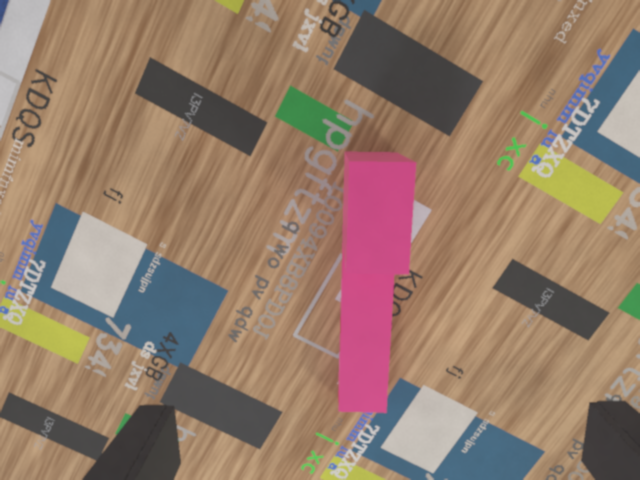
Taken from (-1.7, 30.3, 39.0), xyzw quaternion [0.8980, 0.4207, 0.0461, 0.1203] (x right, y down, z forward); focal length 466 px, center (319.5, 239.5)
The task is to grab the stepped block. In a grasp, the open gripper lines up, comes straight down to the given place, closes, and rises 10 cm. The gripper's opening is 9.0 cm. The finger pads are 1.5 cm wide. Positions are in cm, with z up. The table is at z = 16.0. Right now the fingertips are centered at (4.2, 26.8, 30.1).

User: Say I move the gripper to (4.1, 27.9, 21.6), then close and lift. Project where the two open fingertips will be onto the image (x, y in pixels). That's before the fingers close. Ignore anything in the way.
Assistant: (261, 277) and (491, 273)

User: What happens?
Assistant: The fingers miss it, and close on air.

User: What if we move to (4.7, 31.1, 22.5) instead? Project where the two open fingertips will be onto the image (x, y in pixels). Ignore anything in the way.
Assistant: (334, 244) and (582, 239)

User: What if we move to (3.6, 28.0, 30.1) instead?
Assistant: (195, 383) and (614, 379)

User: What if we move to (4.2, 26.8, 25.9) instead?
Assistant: (220, 345) and (511, 342)

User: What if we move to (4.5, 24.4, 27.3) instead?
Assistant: (155, 421) and (465, 419)

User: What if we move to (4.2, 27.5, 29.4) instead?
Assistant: (209, 398) and (593, 394)

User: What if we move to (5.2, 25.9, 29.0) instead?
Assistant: (190, 450) and (547, 447)
